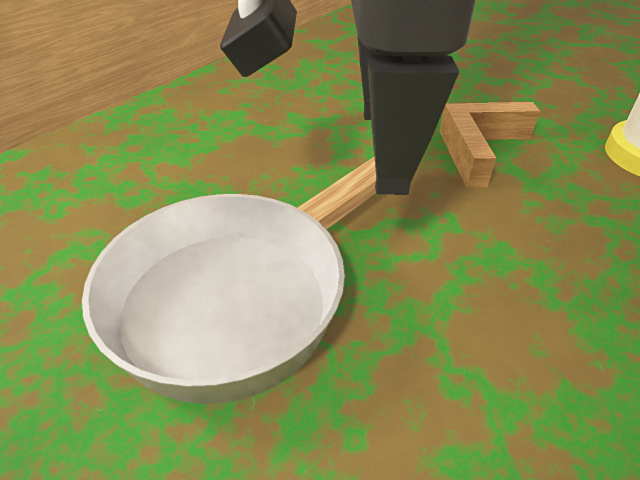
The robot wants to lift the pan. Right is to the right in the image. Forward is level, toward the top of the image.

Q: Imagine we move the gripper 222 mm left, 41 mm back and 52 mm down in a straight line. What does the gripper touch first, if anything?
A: The pan
